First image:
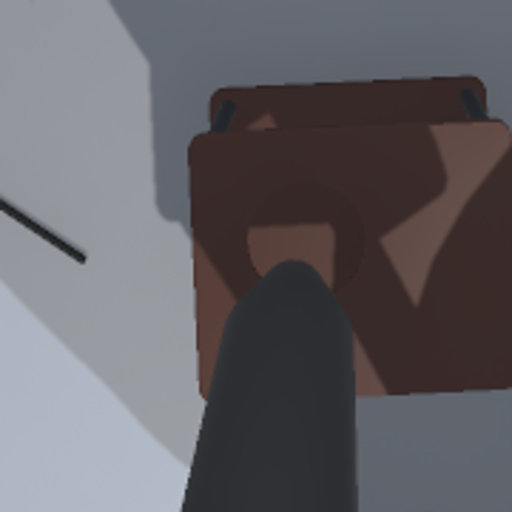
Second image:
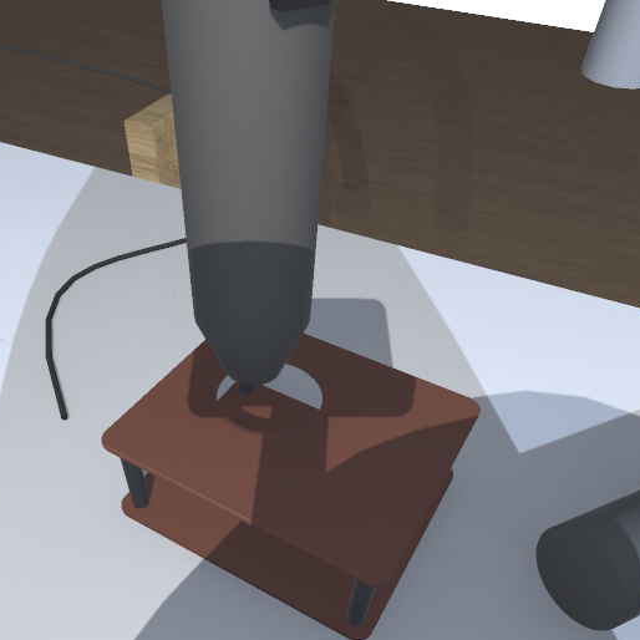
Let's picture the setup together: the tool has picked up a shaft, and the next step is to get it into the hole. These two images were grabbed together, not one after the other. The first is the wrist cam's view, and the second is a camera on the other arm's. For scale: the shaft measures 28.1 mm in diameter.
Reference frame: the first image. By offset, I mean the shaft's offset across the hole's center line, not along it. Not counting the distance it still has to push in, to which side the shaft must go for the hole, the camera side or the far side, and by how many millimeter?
To the camera side, 4.6 mm.
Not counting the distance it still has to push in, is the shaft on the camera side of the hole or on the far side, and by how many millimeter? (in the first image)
On the far side, 4.6 mm.
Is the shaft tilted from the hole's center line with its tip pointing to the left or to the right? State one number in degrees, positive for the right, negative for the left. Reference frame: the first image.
1
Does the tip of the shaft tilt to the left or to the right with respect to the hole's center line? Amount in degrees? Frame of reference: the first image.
1° right
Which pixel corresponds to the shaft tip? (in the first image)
(293, 290)
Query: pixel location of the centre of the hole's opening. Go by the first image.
(306, 243)
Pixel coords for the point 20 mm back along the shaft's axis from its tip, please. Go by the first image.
(286, 356)
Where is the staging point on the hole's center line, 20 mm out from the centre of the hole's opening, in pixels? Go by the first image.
(302, 299)
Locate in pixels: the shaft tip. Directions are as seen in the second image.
(253, 366)
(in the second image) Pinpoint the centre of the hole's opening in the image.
(269, 392)
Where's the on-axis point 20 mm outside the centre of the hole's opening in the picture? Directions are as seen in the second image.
(271, 333)
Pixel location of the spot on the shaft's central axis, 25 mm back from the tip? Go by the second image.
(252, 282)
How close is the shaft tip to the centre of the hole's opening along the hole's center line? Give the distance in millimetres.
10.9 mm
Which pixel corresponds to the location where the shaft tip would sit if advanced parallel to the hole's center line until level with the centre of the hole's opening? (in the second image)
(253, 397)
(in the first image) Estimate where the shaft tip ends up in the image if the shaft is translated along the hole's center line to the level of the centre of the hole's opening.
(296, 260)
